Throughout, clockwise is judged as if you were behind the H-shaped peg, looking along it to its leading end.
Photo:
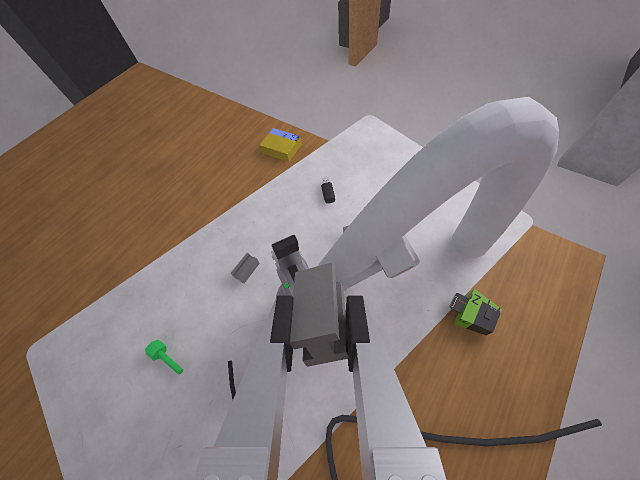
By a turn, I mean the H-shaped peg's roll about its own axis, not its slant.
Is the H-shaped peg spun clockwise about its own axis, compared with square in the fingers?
no
